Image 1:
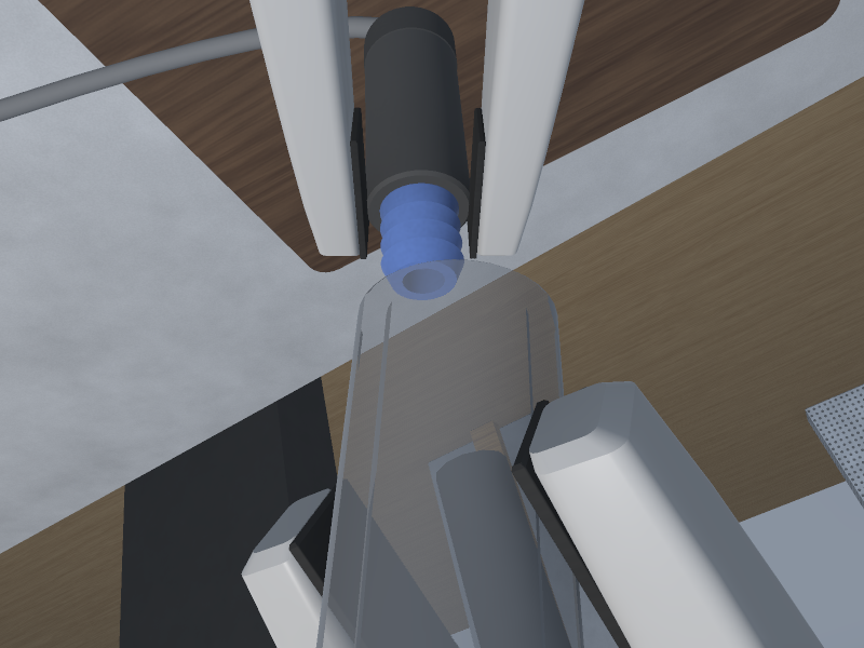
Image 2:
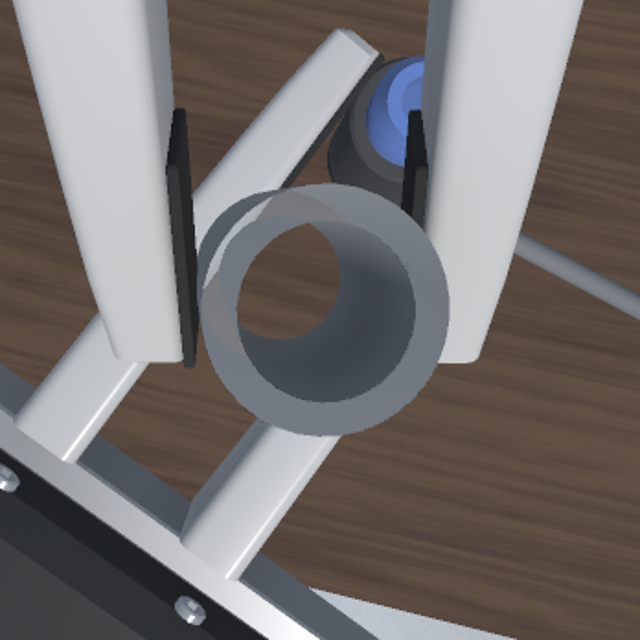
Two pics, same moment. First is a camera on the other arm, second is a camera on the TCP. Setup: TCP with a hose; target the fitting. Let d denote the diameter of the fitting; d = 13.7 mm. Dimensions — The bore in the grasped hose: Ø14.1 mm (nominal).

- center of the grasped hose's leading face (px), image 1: (457, 321)
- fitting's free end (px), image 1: (423, 281)
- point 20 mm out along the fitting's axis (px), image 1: (430, 392)
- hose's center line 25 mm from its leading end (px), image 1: (451, 582)
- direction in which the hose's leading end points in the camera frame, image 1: [0.04, -0.82, 0.57]
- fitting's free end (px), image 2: (426, 102)
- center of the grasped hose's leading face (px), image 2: (279, 277)
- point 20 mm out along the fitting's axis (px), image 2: (451, 72)
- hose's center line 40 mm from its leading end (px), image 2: (319, 307)
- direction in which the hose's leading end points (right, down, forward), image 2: [-0.10, -0.23, 0.97]
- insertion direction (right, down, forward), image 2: [-0.05, -0.15, 0.99]
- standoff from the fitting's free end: 29 mm
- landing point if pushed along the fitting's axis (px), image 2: (273, 284)
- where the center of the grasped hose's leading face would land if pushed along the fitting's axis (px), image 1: (439, 123)
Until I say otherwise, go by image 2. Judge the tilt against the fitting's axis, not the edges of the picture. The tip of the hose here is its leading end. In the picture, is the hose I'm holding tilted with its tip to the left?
Yes
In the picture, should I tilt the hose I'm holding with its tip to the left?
No
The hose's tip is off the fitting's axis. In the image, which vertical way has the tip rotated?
Up
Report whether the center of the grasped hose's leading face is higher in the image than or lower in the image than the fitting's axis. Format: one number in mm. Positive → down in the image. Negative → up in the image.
25
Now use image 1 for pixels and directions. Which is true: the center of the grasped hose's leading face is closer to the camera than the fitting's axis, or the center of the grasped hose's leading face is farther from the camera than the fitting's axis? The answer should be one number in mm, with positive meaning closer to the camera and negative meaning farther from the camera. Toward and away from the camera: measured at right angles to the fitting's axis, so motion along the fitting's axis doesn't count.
32
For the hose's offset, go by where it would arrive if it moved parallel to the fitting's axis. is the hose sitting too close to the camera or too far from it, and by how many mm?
too close to the camera, 32 mm
